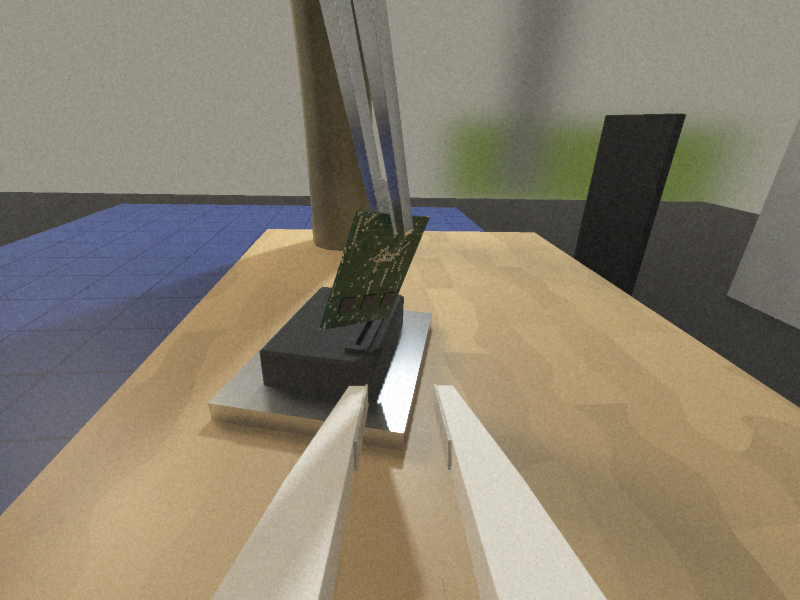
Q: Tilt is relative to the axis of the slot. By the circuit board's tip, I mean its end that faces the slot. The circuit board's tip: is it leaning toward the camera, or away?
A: away

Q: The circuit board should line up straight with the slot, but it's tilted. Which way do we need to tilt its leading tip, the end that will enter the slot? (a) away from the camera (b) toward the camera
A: b

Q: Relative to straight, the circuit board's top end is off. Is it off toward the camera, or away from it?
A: toward

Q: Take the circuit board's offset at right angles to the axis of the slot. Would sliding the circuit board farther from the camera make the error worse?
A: No

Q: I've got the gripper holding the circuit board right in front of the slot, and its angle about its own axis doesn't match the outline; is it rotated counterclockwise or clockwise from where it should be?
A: It's rotated 37° clockwise from where it should be.

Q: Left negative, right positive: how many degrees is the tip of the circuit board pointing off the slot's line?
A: -18°

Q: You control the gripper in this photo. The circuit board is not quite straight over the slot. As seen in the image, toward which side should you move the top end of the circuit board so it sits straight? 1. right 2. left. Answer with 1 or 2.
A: 2

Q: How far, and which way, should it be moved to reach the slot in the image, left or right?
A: 7.0 mm right

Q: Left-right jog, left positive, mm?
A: -7.0 mm
